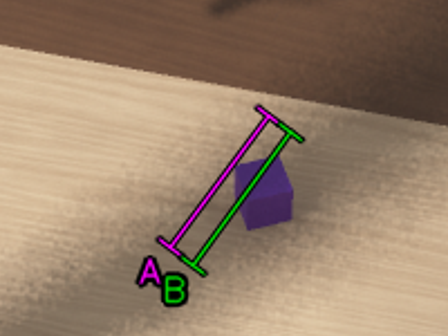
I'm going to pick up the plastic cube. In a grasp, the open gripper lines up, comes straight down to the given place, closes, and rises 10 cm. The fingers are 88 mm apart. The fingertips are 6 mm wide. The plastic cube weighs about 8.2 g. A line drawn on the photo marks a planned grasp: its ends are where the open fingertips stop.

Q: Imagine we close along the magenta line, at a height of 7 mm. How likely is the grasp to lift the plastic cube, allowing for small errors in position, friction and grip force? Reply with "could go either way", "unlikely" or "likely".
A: unlikely
